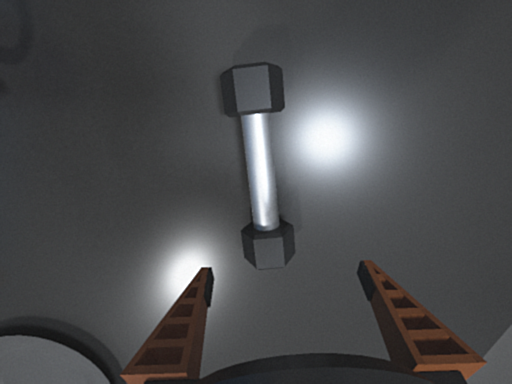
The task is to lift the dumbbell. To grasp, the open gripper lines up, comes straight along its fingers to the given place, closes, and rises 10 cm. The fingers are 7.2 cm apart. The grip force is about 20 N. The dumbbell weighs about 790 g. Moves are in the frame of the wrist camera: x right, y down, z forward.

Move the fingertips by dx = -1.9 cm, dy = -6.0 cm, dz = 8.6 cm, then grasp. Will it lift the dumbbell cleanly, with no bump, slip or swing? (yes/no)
no

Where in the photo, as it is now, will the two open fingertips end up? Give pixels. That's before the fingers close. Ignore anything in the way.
[207, 169] and [292, 165]

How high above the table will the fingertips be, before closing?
3.1 cm

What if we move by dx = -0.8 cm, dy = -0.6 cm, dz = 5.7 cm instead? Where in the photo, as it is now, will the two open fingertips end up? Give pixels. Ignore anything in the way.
[215, 239] and [314, 235]

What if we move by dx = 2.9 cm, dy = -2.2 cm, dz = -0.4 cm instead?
[271, 229] and [421, 222]

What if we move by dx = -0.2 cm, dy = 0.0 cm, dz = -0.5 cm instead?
[207, 275] and [357, 269]

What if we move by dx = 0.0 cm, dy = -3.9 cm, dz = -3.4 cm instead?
[197, 196] and [396, 186]
